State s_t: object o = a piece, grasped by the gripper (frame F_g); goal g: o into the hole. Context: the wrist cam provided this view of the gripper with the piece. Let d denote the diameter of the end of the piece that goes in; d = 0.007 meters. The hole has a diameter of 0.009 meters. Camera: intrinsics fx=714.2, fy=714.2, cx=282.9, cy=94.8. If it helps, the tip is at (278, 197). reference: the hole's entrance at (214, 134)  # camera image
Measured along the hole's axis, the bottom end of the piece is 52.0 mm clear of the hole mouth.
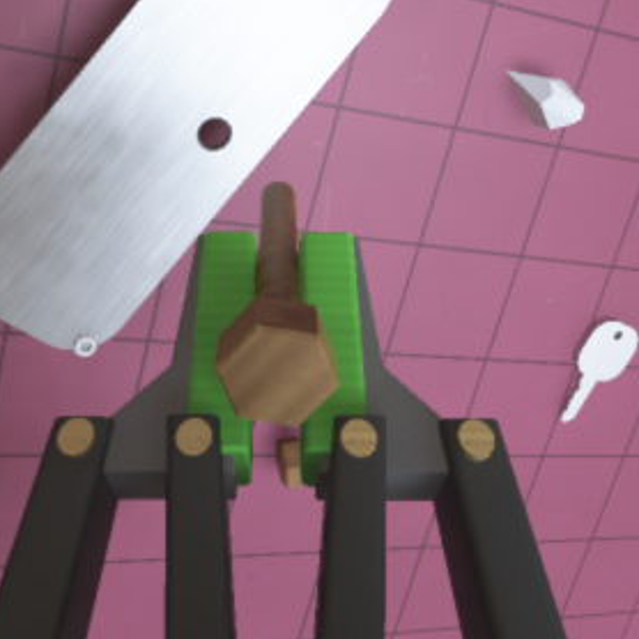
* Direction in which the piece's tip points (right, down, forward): [0.00, -0.27, 0.96]
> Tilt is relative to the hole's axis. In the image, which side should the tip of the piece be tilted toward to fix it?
Left
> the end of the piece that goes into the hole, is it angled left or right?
right
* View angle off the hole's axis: 21 deg
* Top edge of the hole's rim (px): (214, 118)
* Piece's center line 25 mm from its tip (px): (277, 256)
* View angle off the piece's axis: 24 deg
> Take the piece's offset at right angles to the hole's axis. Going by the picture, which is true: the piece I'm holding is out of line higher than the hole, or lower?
higher
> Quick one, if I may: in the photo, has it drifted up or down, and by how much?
Up, 3.3 mm
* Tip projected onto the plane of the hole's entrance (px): (225, 121)
